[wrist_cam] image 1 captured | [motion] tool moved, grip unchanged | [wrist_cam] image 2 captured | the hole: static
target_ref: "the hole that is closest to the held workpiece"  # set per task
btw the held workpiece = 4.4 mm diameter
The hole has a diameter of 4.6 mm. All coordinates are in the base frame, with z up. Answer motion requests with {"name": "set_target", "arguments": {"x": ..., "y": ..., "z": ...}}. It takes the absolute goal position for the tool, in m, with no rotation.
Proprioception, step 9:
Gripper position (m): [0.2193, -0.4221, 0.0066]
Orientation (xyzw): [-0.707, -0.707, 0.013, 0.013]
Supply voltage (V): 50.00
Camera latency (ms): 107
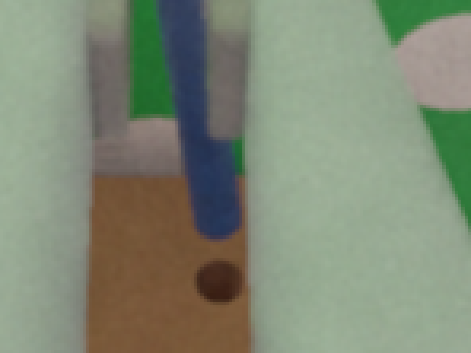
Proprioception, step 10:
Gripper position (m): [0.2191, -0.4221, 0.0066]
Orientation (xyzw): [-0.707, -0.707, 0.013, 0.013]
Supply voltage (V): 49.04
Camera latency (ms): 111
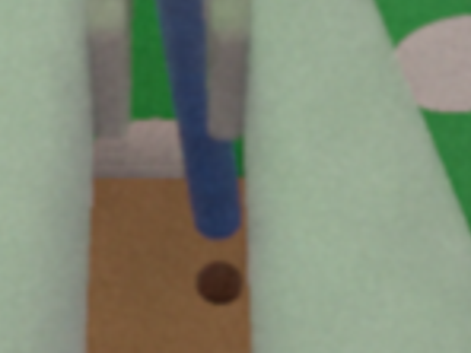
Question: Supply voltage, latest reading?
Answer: 49.04 V

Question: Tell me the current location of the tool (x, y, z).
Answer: [0.2191, -0.4221, 0.0066]

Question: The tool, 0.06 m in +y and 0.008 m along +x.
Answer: {"name": "set_target", "arguments": {"x": 0.2271, "y": -0.3621, "z": 0.0066}}

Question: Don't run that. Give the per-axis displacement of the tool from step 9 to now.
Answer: [-0.0002, 0.0000, 0.0000]
